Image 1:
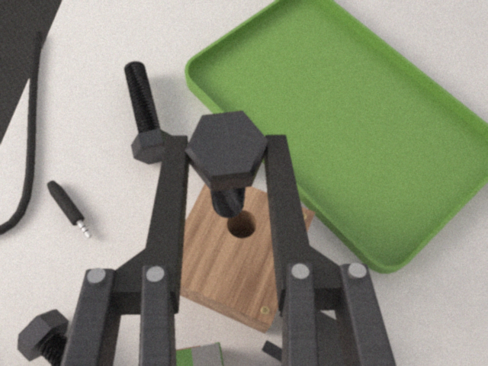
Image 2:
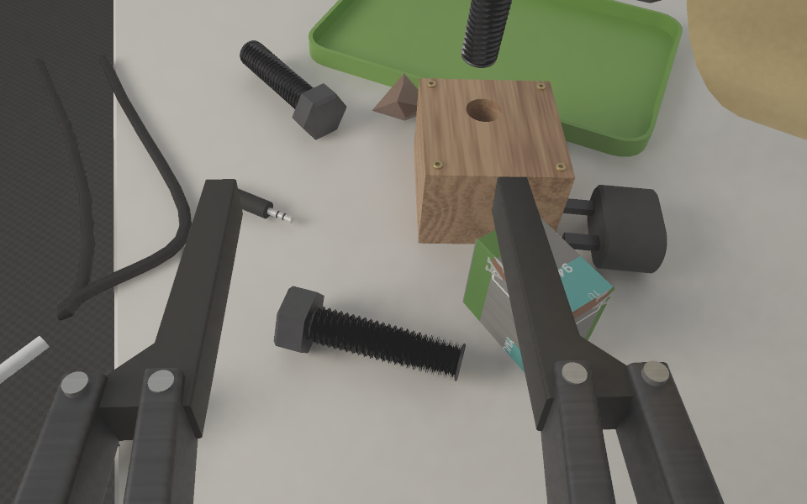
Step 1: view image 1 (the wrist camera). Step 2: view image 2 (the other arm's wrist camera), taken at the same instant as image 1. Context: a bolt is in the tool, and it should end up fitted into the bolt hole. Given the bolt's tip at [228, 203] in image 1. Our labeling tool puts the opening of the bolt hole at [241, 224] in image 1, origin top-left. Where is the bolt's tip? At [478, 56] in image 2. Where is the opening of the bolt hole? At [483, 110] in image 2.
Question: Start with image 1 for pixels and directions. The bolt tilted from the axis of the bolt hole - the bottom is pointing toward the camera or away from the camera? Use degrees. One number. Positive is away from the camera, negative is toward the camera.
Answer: +5

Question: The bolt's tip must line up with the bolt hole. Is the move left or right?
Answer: Right

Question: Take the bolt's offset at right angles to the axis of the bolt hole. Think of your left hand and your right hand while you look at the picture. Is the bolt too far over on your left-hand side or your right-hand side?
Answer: It's too far over on the left-hand side.
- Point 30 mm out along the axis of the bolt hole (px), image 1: [243, 204]
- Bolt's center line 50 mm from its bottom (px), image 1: [227, 168]
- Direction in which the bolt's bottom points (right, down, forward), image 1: [-0.03, 0.31, 0.95]
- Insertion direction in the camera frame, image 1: [-0.03, 0.40, 0.92]
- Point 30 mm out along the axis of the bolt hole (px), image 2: [493, 55]
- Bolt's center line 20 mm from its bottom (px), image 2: [487, 17]
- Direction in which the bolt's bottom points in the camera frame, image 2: [-0.07, 0.56, 0.83]
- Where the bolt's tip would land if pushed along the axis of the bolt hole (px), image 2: [469, 113]
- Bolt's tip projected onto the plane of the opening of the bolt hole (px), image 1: [228, 223]

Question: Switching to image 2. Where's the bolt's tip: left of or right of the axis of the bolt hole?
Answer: Left

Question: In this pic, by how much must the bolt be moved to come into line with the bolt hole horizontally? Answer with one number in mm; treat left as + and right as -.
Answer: -6.2 mm

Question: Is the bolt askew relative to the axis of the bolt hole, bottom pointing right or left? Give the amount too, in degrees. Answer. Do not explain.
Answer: Left, 3 degrees

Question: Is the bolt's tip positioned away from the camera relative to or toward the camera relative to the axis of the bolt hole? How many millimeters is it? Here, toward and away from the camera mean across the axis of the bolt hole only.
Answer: Toward, 4.0 mm

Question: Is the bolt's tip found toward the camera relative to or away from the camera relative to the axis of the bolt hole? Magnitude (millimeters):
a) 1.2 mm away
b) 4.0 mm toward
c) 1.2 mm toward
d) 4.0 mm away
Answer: b
